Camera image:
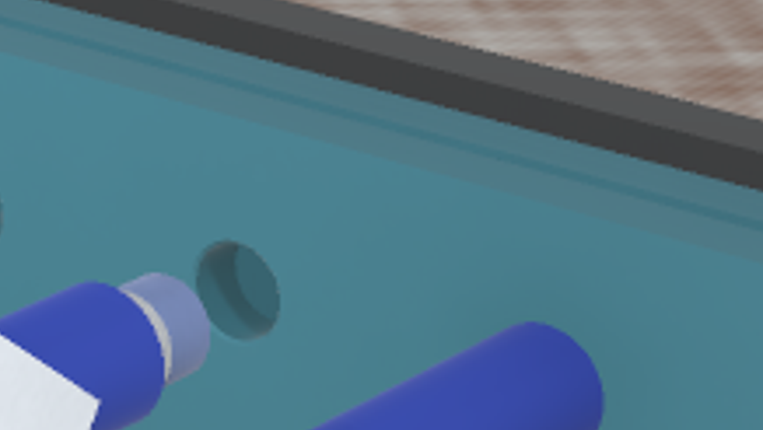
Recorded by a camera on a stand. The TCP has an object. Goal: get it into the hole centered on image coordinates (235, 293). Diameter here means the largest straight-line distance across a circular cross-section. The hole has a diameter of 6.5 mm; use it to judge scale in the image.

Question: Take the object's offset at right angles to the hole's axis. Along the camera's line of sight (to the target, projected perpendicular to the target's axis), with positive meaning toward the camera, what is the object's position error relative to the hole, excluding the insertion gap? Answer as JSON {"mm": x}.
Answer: {"mm": 14.3}
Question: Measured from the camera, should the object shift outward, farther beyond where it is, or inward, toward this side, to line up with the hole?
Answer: Outward
